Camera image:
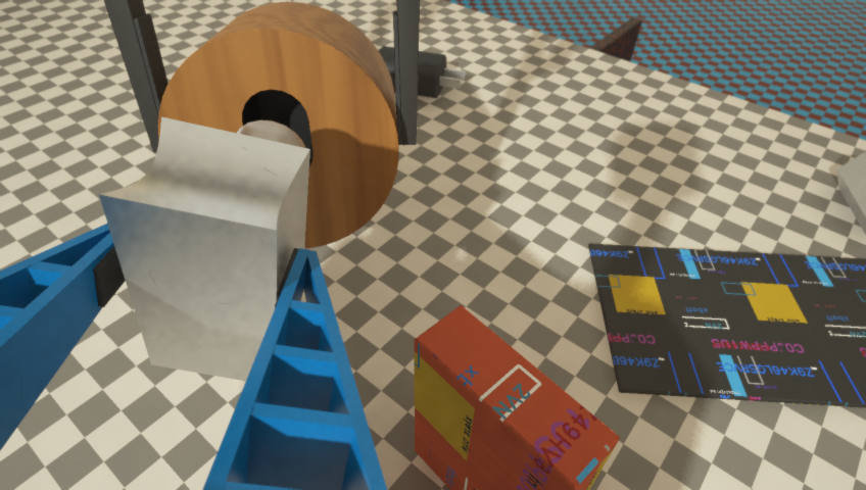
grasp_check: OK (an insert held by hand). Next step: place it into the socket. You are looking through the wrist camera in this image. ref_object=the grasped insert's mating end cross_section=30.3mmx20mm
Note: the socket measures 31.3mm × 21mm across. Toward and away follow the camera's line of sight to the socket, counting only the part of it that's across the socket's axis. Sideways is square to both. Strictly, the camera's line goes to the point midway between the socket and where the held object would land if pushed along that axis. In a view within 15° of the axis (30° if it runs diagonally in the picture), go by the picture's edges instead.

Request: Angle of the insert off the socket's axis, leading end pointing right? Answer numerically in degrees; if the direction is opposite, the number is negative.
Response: 2
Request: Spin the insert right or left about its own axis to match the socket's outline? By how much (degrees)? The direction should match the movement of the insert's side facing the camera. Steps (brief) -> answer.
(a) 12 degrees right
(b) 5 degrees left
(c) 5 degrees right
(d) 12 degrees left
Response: Across its leading end, its midline runs from [238, 157] to [306, 172]
Matched to the socket, that would run from [239, 163] to [306, 166]
So it's rolled about 12° right
=> d
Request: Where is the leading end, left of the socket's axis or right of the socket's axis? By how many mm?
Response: 1.5 mm right
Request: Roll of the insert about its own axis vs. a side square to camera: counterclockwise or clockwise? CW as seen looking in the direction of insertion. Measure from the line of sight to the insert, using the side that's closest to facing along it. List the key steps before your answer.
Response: Across its leading end, its midline runs from [238, 157] to [306, 172]
Square to the camera, that would run from [240, 148] to [304, 180]
So it's rolled about 19° counterclockwise
=> counterclockwise
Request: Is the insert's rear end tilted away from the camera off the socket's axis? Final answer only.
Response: yes
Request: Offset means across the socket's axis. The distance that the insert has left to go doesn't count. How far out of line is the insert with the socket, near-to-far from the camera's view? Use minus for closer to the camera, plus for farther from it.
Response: -4.1 mm
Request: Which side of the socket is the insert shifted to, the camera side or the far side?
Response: The camera side, 4.1 mm.
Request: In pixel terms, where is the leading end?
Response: [273, 164]
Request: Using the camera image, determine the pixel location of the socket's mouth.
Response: [278, 137]
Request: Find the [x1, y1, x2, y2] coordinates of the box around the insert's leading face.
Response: [237, 120, 307, 203]
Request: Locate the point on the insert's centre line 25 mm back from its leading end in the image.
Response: [243, 225]
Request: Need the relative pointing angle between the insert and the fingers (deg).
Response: 14
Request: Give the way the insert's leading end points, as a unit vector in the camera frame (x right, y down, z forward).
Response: [0.08, -0.70, 0.71]
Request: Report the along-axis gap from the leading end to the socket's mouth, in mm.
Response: 28.3
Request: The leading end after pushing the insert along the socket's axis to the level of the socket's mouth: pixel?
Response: [287, 128]
